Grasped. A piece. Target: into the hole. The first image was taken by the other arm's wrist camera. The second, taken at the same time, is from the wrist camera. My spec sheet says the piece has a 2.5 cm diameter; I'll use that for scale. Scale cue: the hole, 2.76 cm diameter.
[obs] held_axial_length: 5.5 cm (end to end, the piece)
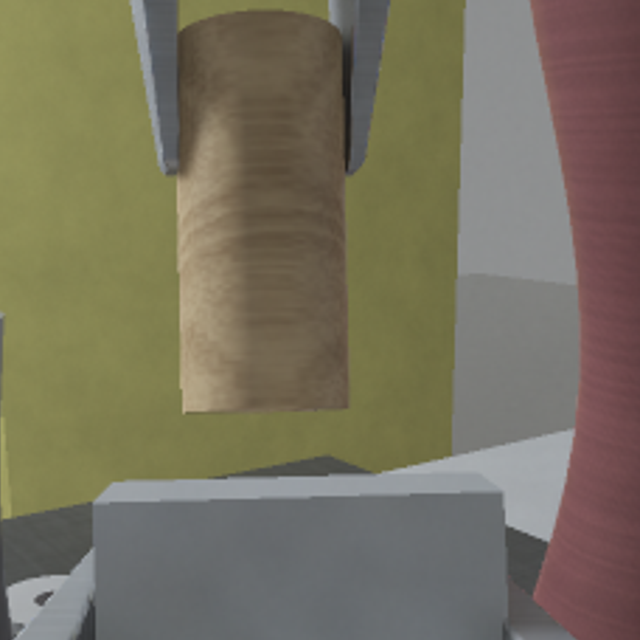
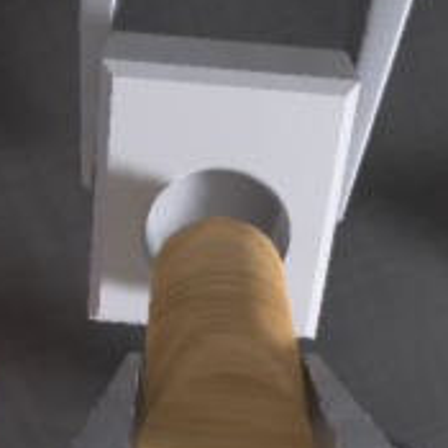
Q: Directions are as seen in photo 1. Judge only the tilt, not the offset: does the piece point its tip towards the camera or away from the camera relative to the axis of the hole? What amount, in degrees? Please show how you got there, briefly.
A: Tip at [266, 410]
50 mm back along its center line: [258, 74]
If it were straight, that would be at [256, 79]
The difference has a component of 5.5 px towards the camera
At about 2.45 px/mm, that's 5.5 / 2.45 = 2.2 mm
Its back end leans asin(2.2 / 50) = 3° that way, so its tip points away from the camera
Answer: Away, 3 deg

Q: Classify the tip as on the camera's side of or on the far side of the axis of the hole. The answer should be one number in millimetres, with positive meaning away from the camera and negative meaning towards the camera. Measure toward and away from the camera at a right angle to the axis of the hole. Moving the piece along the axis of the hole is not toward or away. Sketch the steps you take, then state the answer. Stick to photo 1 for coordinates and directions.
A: Photo 1: tip at [266, 410], hole at [272, 478]
Photo 2: tip at [216, 277], hole at [215, 235]
Let g be the gap along the axis, d the offset away from photo 1's camera, and s the offset to the right in photo 1
s ≈ -0.7 mm
In photo 1 it looks 10.1 mm out along the axis: 1.0 g - 0.01 d = 10.1
In photo 2 it looks 7.9 mm out along the axis: 0.45 g + 0.87 d - 0.19 s = 7.9
Solving: g = 10.1 mm, d = 3.7 mm
Answer: 3.7
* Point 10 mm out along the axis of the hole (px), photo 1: [270, 409]
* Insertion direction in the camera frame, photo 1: [0.03, 1.00, -0.04]
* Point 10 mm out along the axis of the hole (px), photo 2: [216, 259]
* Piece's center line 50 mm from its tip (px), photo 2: [224, 430]
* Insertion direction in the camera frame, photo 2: [0.03, -0.47, 0.88]
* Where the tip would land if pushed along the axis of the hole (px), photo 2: [215, 252]
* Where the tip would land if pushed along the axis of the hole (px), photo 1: [267, 478]

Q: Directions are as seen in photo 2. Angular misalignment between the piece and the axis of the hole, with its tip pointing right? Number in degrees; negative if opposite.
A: 0
